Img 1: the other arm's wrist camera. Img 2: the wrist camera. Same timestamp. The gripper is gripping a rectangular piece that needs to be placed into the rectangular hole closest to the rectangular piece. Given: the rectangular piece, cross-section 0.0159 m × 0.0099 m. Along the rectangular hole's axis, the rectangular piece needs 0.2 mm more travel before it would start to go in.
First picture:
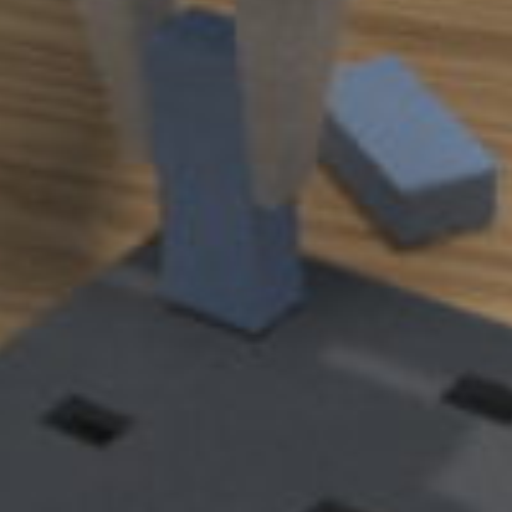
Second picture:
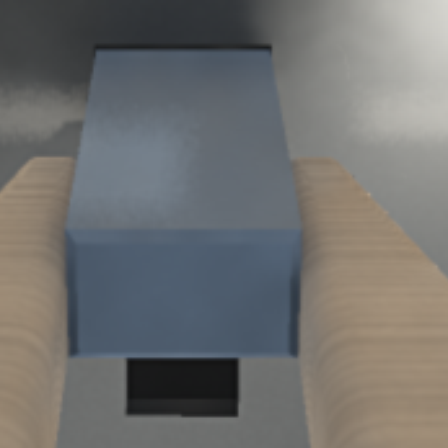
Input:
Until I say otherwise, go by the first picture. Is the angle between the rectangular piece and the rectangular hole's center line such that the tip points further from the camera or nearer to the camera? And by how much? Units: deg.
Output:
1° nearer
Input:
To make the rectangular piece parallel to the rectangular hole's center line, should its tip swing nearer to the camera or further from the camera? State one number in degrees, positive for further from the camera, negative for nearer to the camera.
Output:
1
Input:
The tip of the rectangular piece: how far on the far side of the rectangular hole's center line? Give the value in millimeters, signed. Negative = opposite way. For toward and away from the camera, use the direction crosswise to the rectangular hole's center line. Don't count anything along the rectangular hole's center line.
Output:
0.0
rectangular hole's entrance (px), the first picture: (233, 306)
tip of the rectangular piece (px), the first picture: (234, 304)
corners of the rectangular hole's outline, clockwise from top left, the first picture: (164, 306), (210, 271), (304, 305), (258, 342)
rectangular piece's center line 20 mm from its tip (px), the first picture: (225, 173)
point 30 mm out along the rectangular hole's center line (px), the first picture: (217, 107)
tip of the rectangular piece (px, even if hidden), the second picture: (183, 97)
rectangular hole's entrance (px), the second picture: (182, 97)
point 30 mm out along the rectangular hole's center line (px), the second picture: (182, 242)
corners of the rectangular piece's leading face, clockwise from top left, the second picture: (105, 55), (261, 55), (259, 139), (106, 139)
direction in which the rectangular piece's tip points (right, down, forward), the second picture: [-0.01, -0.32, 0.95]
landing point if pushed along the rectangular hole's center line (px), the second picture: (183, 96)
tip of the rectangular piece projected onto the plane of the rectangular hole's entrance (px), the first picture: (234, 306)
